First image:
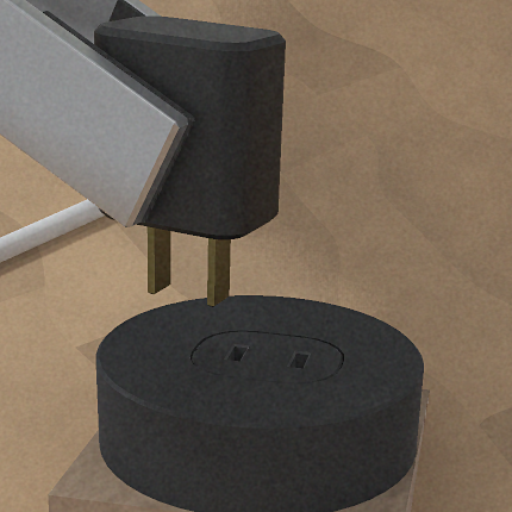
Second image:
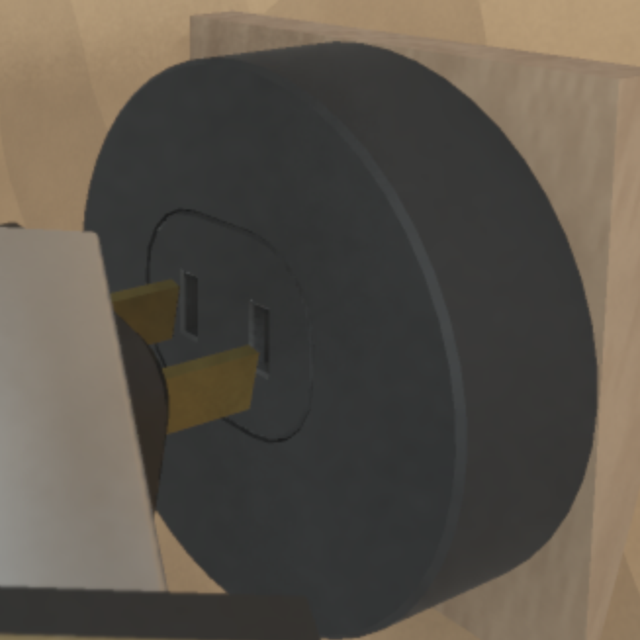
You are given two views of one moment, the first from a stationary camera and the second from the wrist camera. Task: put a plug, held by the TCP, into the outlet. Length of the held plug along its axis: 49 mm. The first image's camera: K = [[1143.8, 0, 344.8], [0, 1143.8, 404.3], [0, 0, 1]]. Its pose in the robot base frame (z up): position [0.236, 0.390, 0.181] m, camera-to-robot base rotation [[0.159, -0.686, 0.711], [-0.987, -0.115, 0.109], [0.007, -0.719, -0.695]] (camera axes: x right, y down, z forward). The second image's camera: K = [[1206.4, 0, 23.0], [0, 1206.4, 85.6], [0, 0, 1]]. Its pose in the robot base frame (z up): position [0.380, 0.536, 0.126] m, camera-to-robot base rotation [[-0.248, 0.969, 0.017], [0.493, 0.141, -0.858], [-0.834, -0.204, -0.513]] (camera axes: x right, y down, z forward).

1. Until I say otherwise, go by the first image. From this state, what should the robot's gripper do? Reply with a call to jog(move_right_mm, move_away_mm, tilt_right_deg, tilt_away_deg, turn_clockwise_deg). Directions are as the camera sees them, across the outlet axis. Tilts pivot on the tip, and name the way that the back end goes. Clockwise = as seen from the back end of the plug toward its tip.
jog(15.6, 2.1, -1, 0, -13)
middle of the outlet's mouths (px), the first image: (268, 355)
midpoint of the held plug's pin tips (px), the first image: (188, 296)
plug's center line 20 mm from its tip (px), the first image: (189, 193)
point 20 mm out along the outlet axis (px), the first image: (270, 260)
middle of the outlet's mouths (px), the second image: (222, 321)
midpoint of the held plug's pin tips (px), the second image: (211, 340)
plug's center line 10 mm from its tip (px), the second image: (127, 363)
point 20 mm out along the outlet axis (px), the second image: (75, 360)
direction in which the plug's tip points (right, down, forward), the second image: [0.87, -0.12, 0.47]
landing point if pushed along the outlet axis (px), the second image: (311, 313)
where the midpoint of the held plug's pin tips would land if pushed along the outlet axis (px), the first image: (188, 358)
